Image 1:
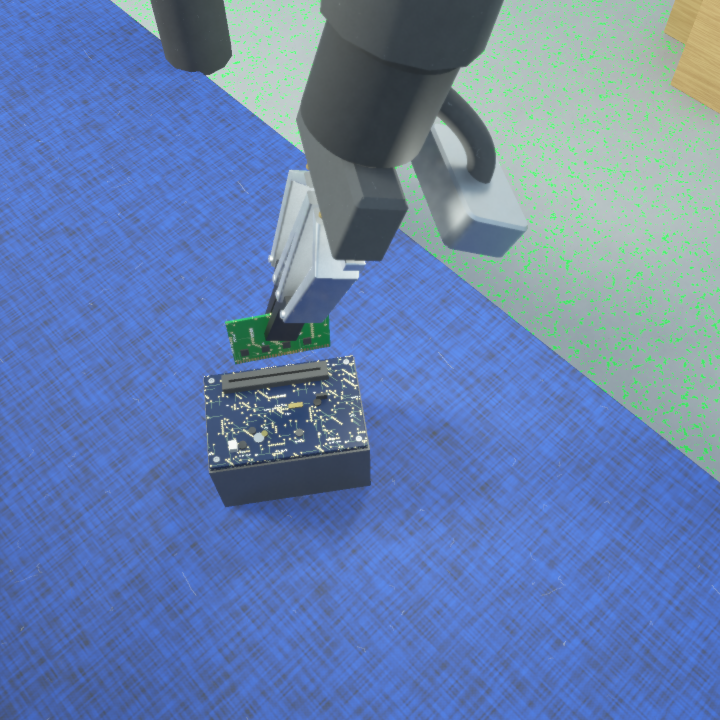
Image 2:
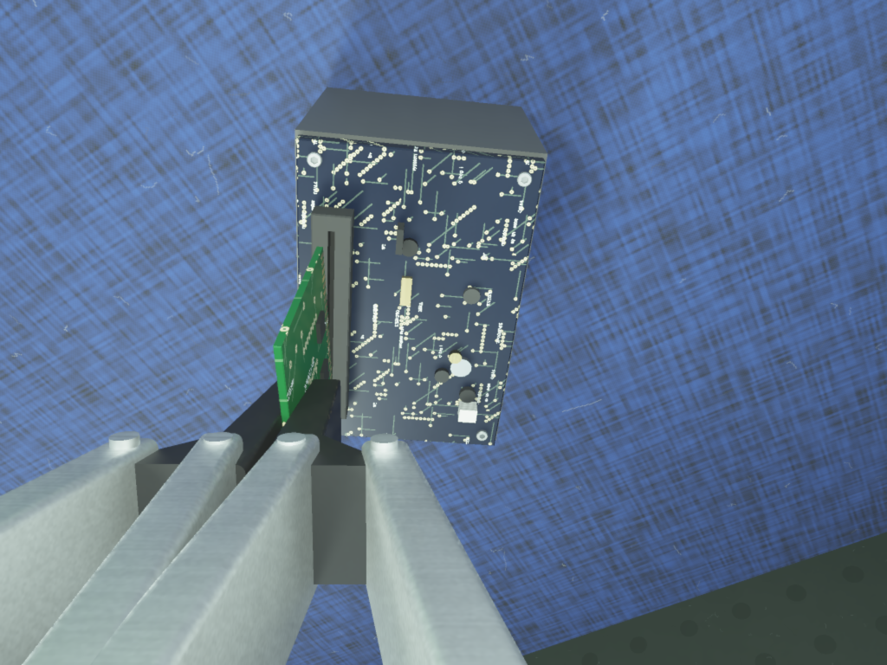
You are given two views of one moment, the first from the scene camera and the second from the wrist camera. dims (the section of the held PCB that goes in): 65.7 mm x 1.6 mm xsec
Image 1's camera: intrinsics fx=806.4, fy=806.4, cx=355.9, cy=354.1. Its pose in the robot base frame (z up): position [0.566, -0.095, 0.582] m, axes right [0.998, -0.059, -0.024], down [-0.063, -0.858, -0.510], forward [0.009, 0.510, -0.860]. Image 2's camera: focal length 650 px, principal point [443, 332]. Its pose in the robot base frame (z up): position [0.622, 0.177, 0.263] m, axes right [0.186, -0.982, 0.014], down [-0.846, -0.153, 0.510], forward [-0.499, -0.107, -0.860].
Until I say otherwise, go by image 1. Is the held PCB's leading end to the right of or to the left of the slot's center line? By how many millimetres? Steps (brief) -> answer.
Leading end at [283, 354], slot at [274, 374]
Gap along the axis ≈ 32.0 mm
Pushed straight in, it lands at [287, 377]
Its miss has a component of 12.1 px to the right
Scale that way ≈ 1.4 px/mm
Offset = 12.1 / 1.4 = 8.6 mm
=> right, 8.6 mm

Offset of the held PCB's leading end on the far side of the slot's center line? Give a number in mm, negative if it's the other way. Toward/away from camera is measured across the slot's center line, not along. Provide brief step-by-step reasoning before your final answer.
Image 1: leading end at [283, 354], slot at [274, 374]
Image 2: leading end at [328, 357], slot at [330, 326]
Let g be the gap along the axis, d the offset away from image 1's camera, and s the offset to the right in image 1
s ≈ 8.6 mm
In image 1 it looks 12.1 mm out along the axis: 0.5 g + 0.87 d - 0.01 s = 12.1
In image 2 it looks 1.7 mm across the axis (right is positive): -0.96 d - 0.29 s = 1.7
Solving: g = 32.0 mm, d = -4.4 mm
=> -4.4

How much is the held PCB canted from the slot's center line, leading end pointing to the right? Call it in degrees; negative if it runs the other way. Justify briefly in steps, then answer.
Leading end at [283, 354]
10 mm back along its center line: [281, 346]
If it were straight, that would be at [281, 347]
The difference has a component of 0.4 px to the right
At about 1.5 px/mm, that's 0.4 / 1.5 = 0.3 mm
Its back end leans asin(0.3 / 10) = 2° that way, so its leading end points to the left
=> -2

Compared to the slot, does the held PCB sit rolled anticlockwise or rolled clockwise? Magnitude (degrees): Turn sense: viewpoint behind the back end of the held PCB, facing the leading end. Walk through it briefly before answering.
Across its leading end, its midline runs from [236, 363] to [328, 346]
Matched to the slot, that would run from [236, 360] to [329, 349]
So it's rolled about 4° anticlockwise
=> anticlockwise, 4 degrees
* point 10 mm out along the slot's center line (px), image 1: [273, 367]
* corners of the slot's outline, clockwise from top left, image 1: [229, 379], [319, 367], [319, 369], [229, 382]
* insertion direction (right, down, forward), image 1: [0.02, 0.51, 0.86]
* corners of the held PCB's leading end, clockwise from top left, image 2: [317, 250], [323, 250], [337, 447], [332, 447]
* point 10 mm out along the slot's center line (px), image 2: [325, 342]
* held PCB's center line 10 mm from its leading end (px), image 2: [322, 377]
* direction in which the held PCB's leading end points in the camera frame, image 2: [-0.01, -0.49, 0.87]
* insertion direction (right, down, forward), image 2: [-0.01, -0.51, 0.86]
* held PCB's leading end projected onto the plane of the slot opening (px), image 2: [341, 303]
